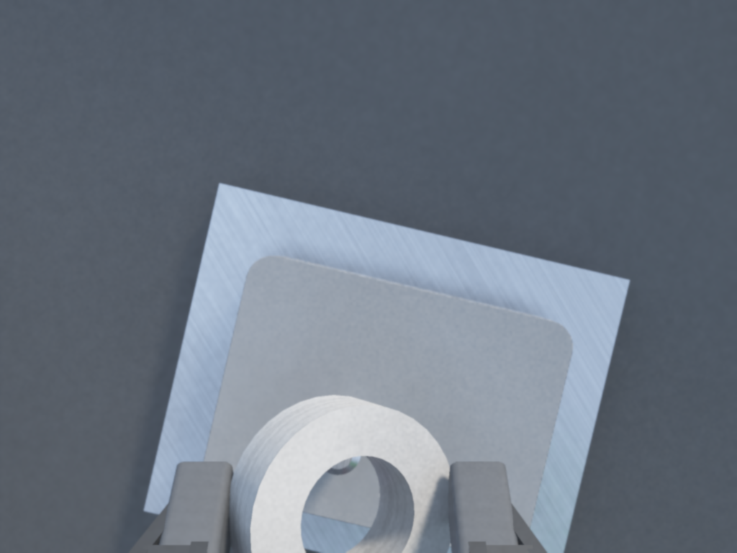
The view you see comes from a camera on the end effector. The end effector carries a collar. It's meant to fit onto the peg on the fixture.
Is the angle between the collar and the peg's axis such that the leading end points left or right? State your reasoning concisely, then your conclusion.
Leading end at (327, 500)
10 mm back along its center line: (353, 515)
If it were straight, that would be at (324, 518)
The difference has a component of 27.8 px right
At about 6.25 px/mm, that's 27.8 / 6.25 = 4.4 mm
Its back end leans asin(4.4 / 10) = 26° that way, so its leading end points left
So: left
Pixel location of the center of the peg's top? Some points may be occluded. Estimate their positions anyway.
(337, 454)
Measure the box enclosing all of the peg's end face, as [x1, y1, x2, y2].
[323, 439, 352, 469]
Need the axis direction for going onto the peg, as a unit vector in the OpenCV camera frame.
[0.00, -0.02, 1.00]
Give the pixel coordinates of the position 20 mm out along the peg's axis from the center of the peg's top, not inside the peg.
(334, 478)
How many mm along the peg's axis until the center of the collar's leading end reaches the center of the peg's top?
Unclear from nearly end-on: probably 34 to 53 mm. A side view would settle it.
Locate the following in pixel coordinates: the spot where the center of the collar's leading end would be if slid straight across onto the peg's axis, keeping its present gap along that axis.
(330, 503)
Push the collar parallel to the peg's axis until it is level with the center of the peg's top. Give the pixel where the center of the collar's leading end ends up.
(336, 452)
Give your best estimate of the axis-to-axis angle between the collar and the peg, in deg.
26 degrees
